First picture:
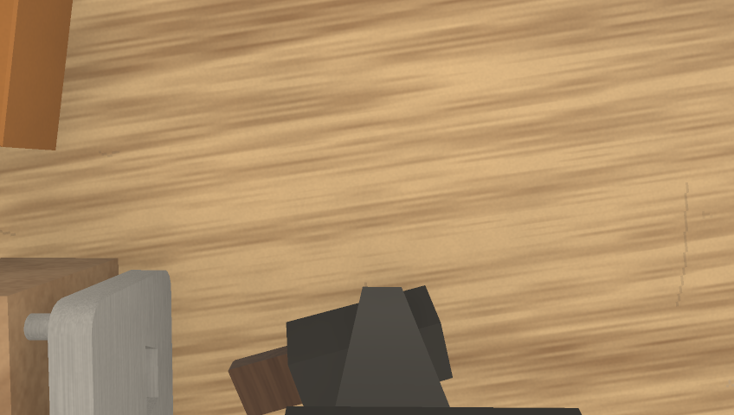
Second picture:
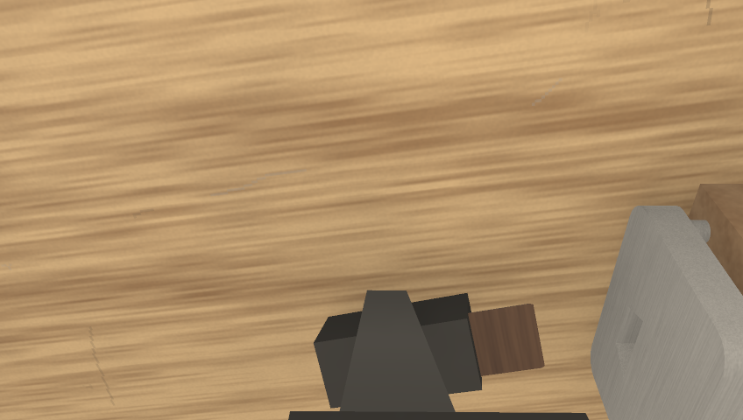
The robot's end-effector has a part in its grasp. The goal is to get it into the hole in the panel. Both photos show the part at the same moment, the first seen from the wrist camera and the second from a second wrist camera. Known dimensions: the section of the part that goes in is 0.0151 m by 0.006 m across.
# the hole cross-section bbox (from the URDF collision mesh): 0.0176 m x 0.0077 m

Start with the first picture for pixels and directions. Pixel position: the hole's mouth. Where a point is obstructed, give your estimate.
[152, 378]
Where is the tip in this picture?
[238, 386]
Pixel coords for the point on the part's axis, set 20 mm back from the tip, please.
[322, 363]
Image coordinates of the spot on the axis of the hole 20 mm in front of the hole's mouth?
[238, 379]
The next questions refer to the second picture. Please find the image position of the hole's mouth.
[627, 337]
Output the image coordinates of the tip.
[537, 330]
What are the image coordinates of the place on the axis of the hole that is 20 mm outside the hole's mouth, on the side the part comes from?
[536, 337]
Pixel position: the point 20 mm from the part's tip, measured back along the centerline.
[447, 343]
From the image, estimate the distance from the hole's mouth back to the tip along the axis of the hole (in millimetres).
19.9
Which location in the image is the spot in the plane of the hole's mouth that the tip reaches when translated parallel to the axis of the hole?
[628, 330]
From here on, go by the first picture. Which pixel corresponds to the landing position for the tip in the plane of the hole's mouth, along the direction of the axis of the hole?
[152, 385]
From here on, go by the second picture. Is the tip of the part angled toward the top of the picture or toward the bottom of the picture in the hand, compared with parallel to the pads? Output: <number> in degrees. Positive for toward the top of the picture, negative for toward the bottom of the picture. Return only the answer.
14
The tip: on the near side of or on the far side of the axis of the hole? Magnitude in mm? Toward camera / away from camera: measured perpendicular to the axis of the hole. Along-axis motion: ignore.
1.1 mm to the near side
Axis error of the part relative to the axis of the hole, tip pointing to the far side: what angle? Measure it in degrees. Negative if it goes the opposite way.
-13
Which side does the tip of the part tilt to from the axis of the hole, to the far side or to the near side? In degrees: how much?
13 deg to the near side
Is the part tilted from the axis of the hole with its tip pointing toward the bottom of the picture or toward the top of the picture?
Up
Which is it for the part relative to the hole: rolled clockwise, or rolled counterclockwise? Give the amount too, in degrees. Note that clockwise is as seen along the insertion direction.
23 deg counterclockwise
